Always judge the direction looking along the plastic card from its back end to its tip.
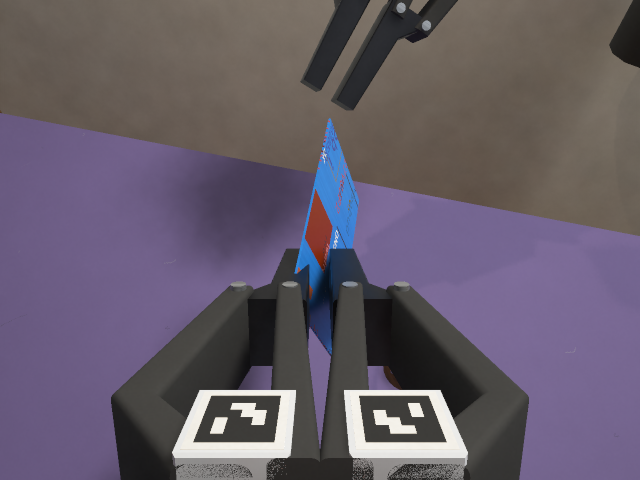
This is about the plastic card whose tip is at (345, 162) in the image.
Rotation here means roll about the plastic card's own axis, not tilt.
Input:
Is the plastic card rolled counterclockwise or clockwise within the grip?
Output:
Counterclockwise
